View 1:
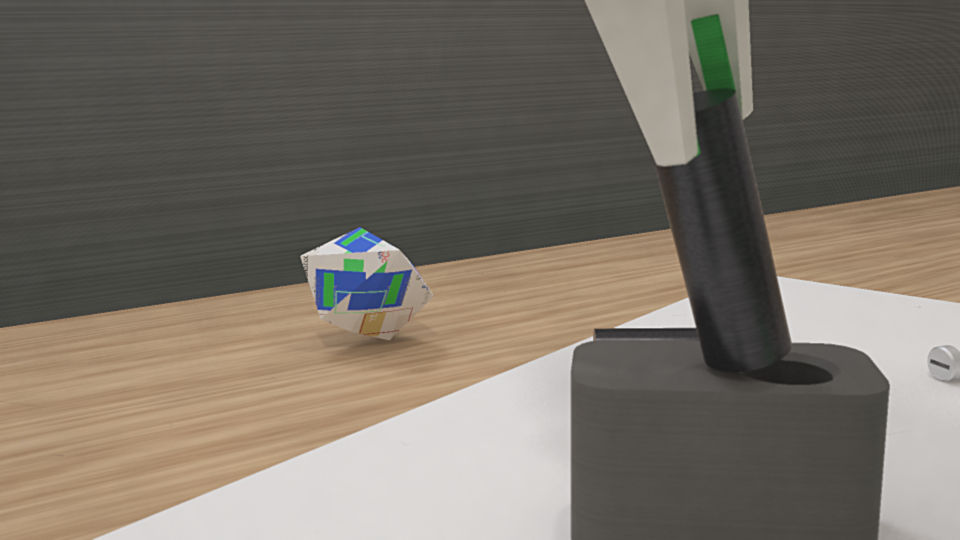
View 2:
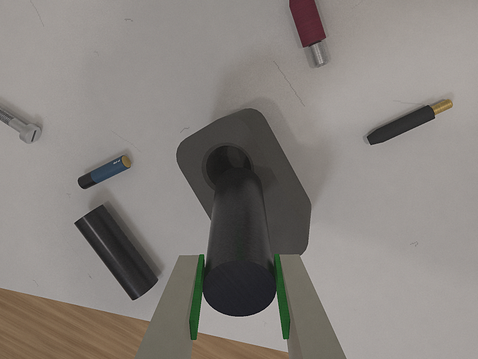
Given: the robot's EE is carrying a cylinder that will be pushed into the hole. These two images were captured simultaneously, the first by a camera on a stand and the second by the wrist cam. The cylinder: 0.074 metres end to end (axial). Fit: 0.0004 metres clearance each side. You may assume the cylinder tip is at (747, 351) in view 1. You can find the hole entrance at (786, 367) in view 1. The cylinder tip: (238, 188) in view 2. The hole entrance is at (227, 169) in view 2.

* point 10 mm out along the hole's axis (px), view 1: (788, 334)
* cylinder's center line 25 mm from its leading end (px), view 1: (728, 271)
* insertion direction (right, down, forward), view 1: [0.02, 0.97, 0.23]
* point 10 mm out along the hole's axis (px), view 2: (222, 174)
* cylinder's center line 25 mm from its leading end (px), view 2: (238, 213)
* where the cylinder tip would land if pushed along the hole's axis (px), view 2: (241, 185)
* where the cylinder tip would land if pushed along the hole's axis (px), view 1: (746, 369)

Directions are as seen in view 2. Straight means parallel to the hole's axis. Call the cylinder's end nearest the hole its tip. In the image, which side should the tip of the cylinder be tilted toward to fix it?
Right

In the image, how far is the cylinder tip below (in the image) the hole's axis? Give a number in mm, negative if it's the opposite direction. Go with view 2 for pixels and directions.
8.8

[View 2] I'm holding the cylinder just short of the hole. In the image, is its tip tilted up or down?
Up

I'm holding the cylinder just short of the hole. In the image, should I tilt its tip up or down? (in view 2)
Down

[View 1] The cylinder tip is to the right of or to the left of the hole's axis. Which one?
left

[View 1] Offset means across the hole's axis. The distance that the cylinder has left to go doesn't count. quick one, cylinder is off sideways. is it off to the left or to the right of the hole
to the left

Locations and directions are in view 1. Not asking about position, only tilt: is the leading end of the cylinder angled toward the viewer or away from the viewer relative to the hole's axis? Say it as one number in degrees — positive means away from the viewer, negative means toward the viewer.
9
